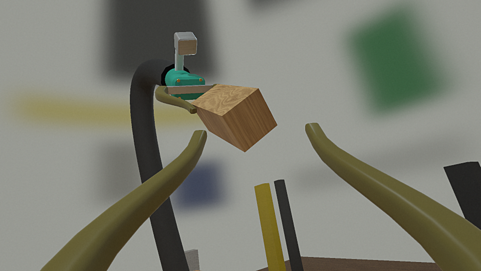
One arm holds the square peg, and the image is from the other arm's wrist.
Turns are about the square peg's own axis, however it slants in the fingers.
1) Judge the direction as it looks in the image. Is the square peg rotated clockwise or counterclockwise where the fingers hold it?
counterclockwise
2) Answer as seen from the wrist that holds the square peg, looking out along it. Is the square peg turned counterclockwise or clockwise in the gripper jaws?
clockwise
